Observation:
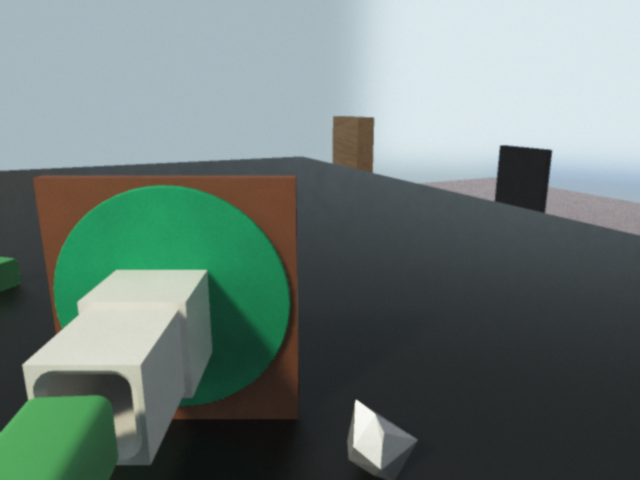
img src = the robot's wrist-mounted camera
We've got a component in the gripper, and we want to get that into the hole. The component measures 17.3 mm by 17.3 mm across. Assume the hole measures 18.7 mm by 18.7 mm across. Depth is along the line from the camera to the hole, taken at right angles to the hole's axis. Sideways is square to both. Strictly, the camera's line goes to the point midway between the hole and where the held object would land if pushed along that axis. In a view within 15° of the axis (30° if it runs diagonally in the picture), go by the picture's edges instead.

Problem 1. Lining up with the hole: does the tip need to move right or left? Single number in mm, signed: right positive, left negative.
1
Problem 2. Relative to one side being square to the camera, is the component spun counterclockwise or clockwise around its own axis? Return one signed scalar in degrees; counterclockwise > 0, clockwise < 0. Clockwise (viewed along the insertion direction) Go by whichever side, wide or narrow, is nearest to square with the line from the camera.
34
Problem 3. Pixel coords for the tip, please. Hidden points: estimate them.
(73, 432)
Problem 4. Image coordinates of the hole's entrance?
(88, 416)
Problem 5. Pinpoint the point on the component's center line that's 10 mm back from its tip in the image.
(51, 466)
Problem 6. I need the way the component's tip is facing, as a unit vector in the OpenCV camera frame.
[-0.07, -0.27, 0.96]
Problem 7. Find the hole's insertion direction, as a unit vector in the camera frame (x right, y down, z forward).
[0.00, -0.26, 0.97]
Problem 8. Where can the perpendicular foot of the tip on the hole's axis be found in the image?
(73, 436)
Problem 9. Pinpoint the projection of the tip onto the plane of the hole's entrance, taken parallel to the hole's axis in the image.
(87, 412)
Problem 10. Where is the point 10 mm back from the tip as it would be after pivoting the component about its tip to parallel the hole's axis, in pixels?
(47, 466)
